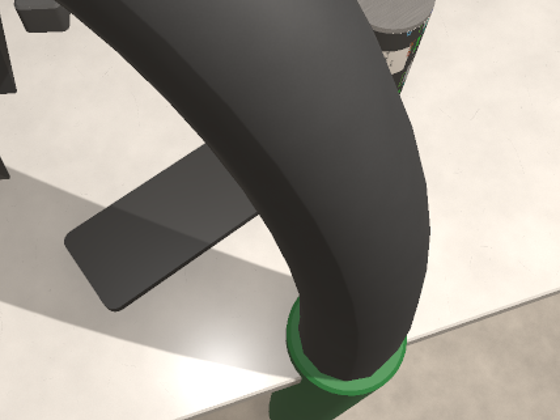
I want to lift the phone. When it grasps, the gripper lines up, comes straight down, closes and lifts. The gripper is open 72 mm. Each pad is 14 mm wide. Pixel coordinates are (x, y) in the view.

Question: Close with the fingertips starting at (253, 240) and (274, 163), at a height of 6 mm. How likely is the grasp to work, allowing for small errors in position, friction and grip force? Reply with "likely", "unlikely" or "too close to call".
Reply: unlikely
